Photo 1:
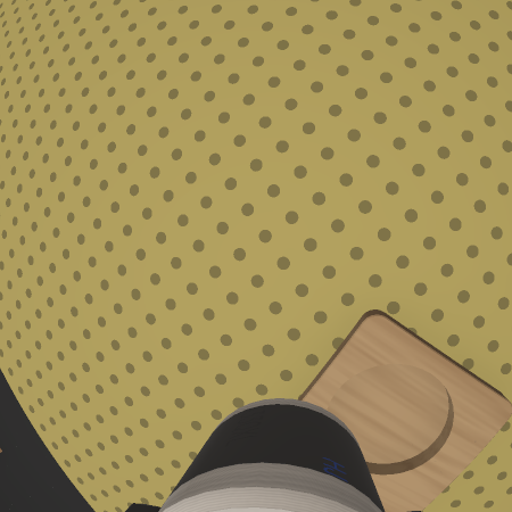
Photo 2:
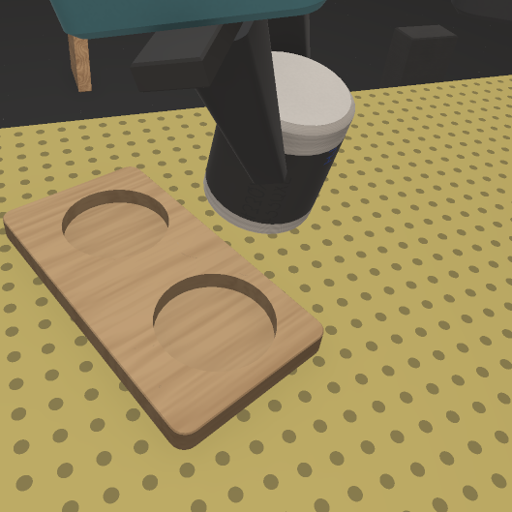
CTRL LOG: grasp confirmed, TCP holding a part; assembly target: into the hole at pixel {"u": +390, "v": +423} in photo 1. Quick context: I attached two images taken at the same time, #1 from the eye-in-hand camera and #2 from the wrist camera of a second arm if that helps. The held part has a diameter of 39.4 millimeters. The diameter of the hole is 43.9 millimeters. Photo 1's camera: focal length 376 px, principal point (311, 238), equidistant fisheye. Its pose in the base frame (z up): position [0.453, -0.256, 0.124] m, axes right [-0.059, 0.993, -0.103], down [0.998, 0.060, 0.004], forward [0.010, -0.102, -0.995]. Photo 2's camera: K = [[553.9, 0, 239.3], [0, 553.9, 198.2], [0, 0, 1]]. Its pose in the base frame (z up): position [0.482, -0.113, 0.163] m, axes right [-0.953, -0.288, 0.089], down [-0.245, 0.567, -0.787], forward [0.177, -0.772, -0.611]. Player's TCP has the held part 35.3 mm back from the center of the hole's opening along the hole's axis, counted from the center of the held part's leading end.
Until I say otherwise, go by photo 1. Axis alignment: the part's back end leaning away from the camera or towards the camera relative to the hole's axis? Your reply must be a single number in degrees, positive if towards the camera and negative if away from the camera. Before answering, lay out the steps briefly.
Leading end at (283, 468)
10 mm back along its center line: (281, 486)
If it were straight, that would be at (276, 491)
The difference has a component of 5.0 px towards the camera
At about 3.24 px/mm, that's 5.0 / 3.24 = 1.5 mm
Its back end leans asin(1.5 / 10) = 9° that way, so its leading end points away from the camera
Final answer: +9
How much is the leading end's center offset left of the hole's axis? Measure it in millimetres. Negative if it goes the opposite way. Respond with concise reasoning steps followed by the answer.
Leading end at (283, 468), hole at (390, 423)
Gap along the axis ≈ 35.3 mm
Pushed straight in, it lands at (301, 409)
Its miss has a component of 89.6 px left
Scale that way ≈ 3.01 px/mm
Offset = 89.6 / 3.01 = 29.8 mm
Final answer: +29.8
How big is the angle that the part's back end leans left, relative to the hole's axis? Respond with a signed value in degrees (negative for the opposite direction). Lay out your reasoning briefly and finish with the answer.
Leading end at (283, 468)
10 mm back along its center line: (281, 486)
If it were straight, that would be at (276, 491)
The difference has a component of 5.4 px right
At about 4.4 px/mm, that's 5.4 / 4.4 = 1.2 mm
Its back end leans asin(1.2 / 10) = 7° that way, so its leading end points left
Final answer: -7
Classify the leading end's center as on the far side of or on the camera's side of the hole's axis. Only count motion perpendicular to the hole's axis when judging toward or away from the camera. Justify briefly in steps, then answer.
Photo 1: leading end at (283, 468), hole at (390, 423)
Photo 2: leading end at (257, 194), hole at (215, 318)
Let g be the gap along the axis, d the offset away from photo 1's camera, and s the offset to the right in photo 1
s ≈ -29.8 mm
In photo 1 it looks 7.0 mm out along the axis: 0.49 g + 0.85 d + 0.2 s = 7.0
In photo 2 it looks 10.6 mm across the axis (right is positive): -0.98 d - 0.2 s = 10.6
Solving: g = 34.7 mm, d = -4.7 mm
Final answer: Camera's side
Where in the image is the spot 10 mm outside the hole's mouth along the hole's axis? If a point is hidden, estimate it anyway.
(393, 438)
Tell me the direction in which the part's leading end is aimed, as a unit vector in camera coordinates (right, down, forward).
[-0.02, 0.15, 0.99]
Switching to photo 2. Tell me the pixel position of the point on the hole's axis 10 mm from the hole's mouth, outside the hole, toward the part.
(217, 299)
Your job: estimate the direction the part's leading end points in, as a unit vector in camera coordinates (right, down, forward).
[-0.21, 0.67, 0.71]
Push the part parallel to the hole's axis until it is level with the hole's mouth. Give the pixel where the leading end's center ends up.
(247, 264)
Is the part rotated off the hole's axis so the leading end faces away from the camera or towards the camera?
Away
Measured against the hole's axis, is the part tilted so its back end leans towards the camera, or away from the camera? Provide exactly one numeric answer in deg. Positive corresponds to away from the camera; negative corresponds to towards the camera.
-8
